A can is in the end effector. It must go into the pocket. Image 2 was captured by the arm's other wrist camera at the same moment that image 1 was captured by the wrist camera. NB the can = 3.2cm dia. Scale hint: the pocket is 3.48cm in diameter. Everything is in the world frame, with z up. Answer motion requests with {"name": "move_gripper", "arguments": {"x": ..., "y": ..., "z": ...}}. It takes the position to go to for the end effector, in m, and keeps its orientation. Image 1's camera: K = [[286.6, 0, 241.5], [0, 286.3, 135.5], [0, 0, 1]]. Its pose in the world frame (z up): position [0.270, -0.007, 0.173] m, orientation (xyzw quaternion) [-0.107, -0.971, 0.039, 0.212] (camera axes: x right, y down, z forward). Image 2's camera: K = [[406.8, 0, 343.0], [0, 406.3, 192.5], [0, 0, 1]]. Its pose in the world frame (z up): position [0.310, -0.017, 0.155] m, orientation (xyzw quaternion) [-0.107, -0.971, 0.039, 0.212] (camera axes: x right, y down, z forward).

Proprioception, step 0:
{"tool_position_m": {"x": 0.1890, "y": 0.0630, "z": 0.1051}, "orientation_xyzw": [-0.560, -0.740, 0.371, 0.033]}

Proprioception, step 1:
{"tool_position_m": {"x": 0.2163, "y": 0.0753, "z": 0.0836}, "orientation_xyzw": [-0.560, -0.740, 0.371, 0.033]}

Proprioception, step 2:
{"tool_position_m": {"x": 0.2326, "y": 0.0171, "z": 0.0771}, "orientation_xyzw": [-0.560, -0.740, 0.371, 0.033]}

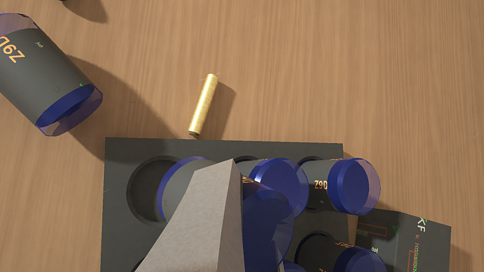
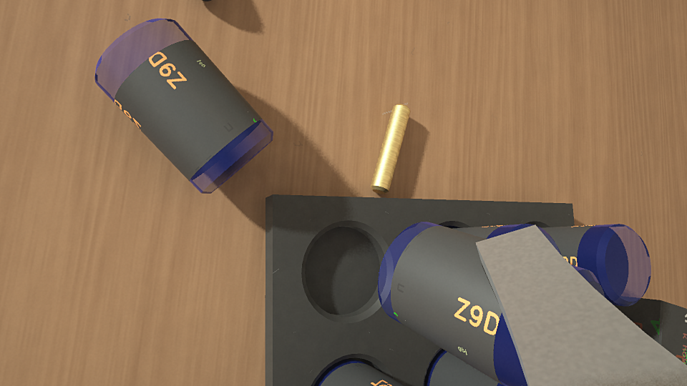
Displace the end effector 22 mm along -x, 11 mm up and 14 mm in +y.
{"name": "move_gripper", "arguments": {"x": 0.2106, "y": 0.0311, "z": 0.0881}}
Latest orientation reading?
[-0.560, -0.740, 0.371, 0.033]
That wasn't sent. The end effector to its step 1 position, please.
{"name": "move_gripper", "arguments": {"x": 0.2163, "y": 0.0753, "z": 0.0836}}
